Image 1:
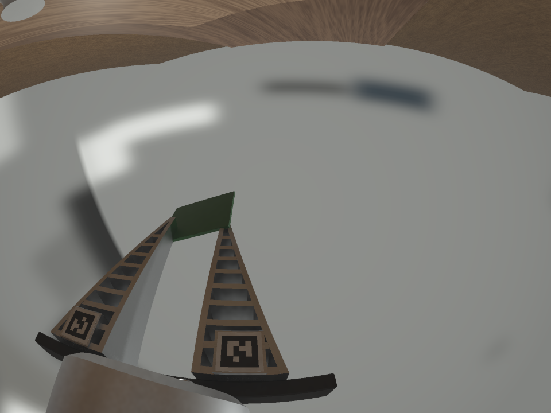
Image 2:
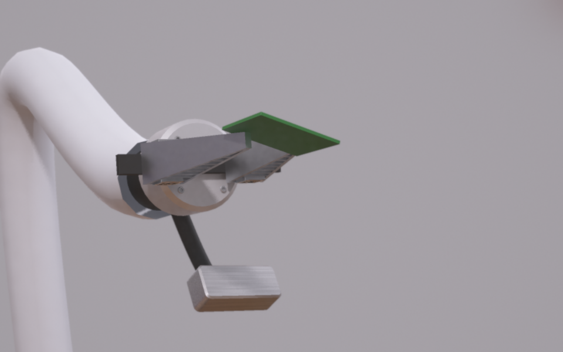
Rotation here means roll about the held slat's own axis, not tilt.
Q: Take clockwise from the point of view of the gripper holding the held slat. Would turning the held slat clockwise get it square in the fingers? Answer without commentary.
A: Yes
